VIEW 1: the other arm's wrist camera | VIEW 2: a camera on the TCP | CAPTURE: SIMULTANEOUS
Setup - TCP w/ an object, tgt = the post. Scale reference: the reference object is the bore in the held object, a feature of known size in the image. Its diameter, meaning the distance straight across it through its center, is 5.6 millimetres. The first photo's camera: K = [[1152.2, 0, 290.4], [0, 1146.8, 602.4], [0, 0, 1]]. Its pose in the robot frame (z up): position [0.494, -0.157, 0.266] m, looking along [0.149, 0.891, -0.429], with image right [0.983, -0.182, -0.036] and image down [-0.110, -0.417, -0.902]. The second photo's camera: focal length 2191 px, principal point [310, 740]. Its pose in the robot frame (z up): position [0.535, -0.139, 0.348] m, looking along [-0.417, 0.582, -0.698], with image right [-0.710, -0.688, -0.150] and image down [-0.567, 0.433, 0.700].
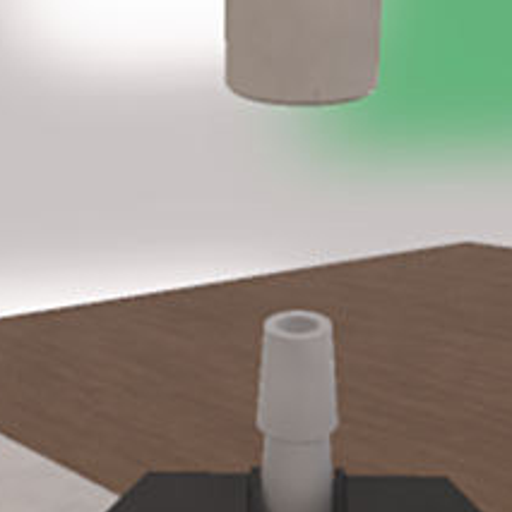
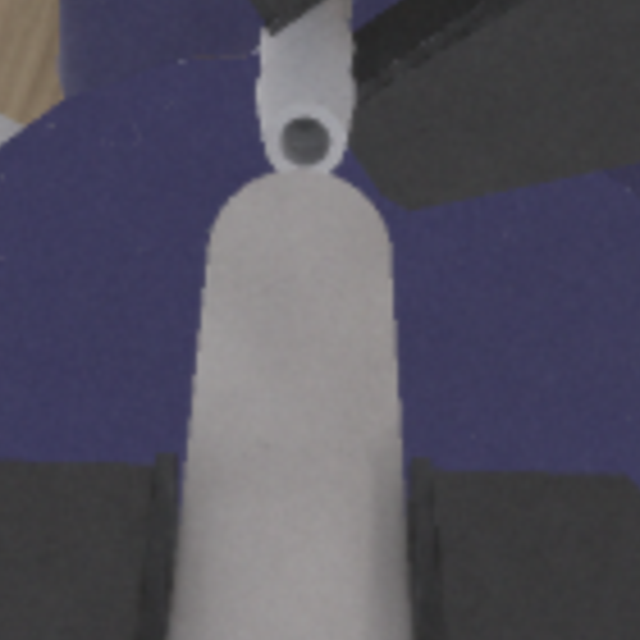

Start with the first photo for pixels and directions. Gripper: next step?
It's lined up and straight, so slide it straight on.
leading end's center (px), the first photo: [301, 88]
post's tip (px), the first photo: [298, 324]
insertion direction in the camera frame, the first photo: [0.00, 0.80, 0.60]
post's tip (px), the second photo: [304, 142]
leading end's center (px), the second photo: [299, 254]
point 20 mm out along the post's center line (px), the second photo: [301, 318]
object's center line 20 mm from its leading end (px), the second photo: [294, 473]
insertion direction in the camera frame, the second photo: [0.00, -0.60, 0.80]
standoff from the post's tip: 13.5 mm
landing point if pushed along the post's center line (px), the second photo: [301, 141]
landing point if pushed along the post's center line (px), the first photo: [299, 323]
